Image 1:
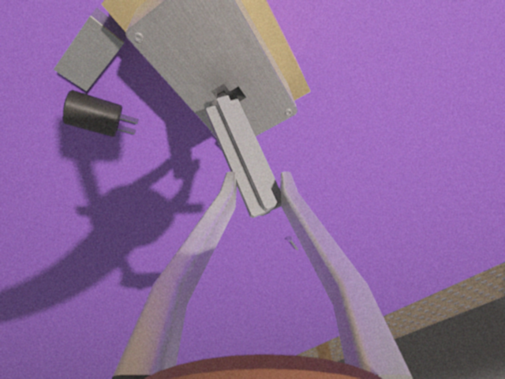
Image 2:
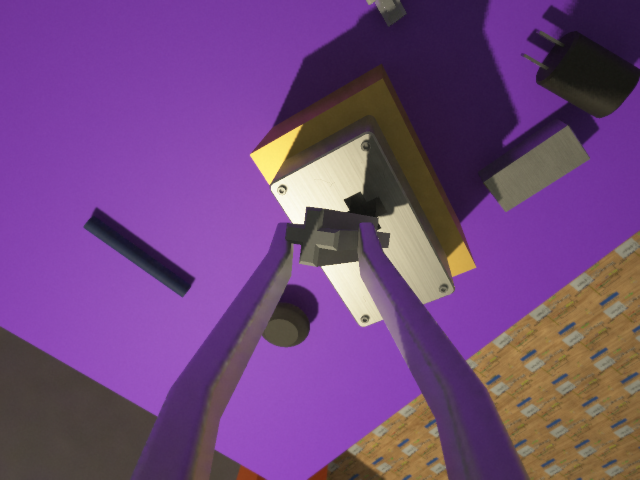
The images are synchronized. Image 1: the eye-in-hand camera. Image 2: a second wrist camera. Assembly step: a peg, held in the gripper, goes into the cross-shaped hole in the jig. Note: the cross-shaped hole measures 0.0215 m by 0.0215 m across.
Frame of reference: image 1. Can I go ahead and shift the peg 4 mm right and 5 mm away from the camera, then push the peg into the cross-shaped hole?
No. Tilt the peg's tail end 17° left and 27° towards the camera, pivoting on its leading end. Turn it 31° counterclockwise, as seen from its tail end. Then make that move, and slide it straight in.
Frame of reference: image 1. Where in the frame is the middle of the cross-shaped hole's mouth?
(227, 100)
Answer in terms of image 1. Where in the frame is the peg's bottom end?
(221, 105)
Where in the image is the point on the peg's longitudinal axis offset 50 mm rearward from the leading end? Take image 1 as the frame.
(256, 184)
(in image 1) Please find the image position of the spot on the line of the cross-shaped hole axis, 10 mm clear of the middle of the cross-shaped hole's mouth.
(228, 110)
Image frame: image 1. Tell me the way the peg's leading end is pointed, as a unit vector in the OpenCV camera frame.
[-0.39, -0.89, 0.24]
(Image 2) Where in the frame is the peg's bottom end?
(369, 237)
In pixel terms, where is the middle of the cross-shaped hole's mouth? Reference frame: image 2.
(362, 214)
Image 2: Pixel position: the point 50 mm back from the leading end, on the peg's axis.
(328, 236)
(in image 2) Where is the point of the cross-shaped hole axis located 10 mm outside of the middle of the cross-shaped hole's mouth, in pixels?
(361, 223)
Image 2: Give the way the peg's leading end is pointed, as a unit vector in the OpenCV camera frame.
[0.39, 0.00, 0.92]
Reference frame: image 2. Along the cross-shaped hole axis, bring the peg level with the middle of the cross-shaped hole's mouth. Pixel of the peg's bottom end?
(370, 224)
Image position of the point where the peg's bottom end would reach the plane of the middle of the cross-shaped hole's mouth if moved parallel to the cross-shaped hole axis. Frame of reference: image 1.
(220, 93)
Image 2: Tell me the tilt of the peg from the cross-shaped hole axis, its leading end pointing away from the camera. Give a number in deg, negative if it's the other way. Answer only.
27
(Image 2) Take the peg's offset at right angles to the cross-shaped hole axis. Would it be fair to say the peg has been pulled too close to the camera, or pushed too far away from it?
pushed
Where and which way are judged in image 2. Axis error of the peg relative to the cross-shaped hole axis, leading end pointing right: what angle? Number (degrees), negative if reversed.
17
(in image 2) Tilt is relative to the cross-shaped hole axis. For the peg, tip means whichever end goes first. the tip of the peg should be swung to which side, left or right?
left
